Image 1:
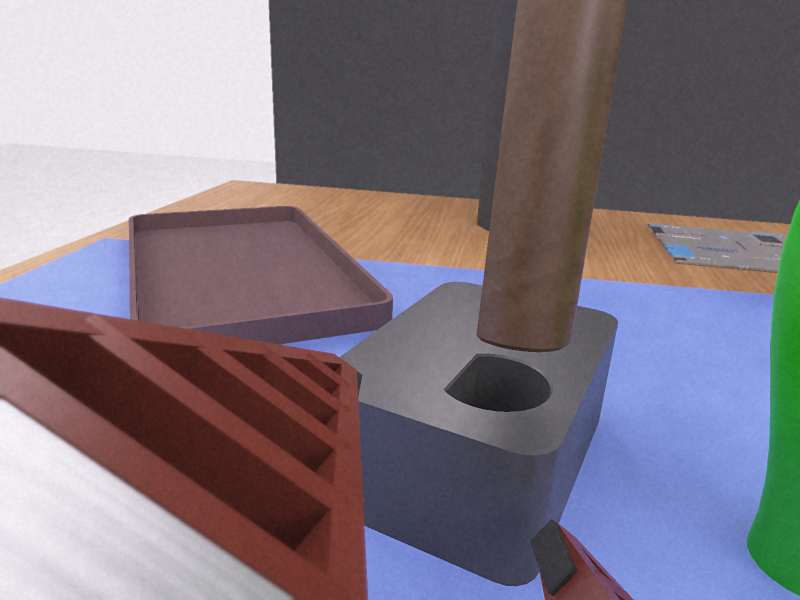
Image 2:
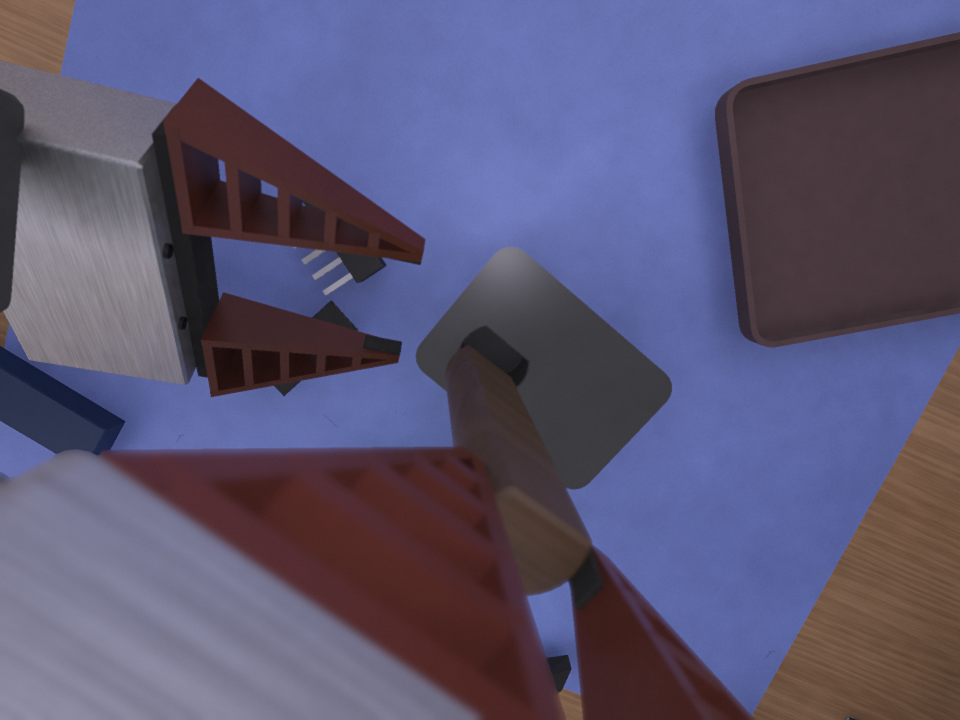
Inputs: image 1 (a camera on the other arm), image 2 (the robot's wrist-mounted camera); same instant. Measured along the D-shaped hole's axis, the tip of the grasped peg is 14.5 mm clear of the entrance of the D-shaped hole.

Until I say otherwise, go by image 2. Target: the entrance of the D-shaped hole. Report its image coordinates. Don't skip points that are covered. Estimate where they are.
x=493, y=361
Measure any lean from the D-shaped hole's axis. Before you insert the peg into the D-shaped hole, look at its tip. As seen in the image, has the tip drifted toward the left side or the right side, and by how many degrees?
The left side, 8 degrees
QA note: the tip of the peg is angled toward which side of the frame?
Left
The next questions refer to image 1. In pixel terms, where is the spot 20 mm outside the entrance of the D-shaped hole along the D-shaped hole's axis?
x=502, y=306
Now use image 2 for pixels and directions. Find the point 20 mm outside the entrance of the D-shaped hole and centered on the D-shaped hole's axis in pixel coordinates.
x=492, y=372
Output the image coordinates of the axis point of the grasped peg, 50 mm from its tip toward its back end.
x=494, y=427
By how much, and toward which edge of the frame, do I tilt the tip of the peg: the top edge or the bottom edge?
5° toward the bottom edge
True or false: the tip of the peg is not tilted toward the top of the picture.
False
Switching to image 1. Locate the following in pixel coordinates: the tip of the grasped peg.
x=517, y=336
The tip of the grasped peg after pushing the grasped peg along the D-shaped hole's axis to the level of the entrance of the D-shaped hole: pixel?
x=510, y=390
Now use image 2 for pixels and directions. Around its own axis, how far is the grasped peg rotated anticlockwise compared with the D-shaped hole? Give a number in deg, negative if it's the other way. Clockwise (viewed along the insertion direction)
1
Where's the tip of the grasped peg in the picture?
x=478, y=375
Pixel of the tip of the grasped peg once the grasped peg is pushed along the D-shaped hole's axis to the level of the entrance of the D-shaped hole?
x=479, y=366
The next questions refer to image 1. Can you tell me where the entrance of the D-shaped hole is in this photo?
x=494, y=380
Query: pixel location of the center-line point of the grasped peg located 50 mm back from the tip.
x=548, y=114
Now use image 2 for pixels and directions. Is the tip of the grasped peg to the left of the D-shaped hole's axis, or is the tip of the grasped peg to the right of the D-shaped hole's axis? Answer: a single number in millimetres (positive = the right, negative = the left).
-5.3
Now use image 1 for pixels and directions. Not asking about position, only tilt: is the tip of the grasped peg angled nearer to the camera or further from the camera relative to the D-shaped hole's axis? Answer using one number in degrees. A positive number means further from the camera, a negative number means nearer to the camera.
-9
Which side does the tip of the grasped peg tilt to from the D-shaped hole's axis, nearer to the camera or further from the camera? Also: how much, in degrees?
nearer, 9 deg
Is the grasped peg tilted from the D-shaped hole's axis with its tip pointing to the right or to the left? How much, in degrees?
left, 1 deg
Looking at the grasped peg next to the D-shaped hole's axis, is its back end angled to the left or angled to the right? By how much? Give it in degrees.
right, 1 deg
